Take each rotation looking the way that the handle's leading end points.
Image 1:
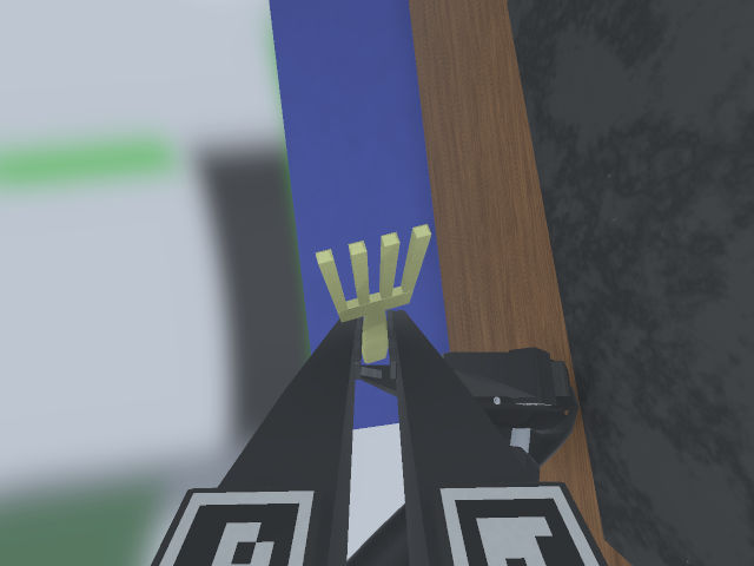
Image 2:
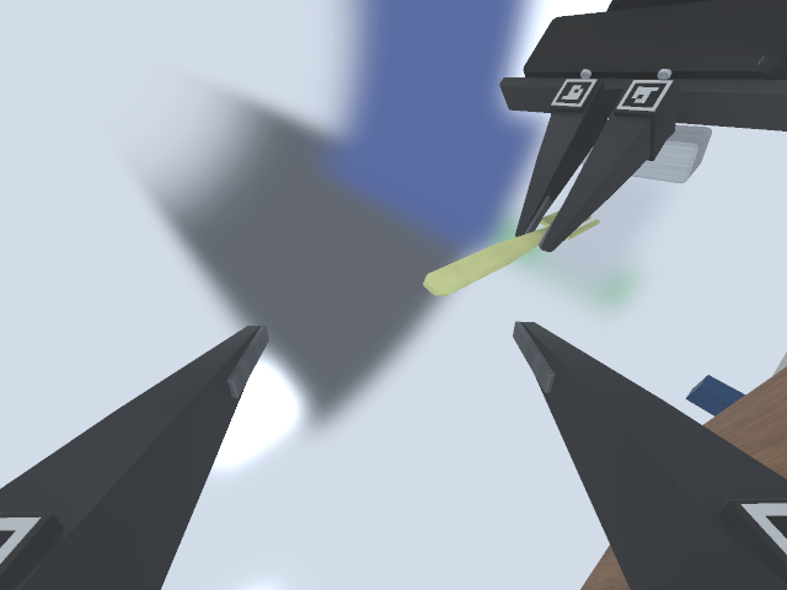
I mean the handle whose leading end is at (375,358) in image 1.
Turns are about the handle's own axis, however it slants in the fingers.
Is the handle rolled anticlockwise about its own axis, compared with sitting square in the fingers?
yes
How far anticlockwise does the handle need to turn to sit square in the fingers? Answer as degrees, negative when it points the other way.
-15
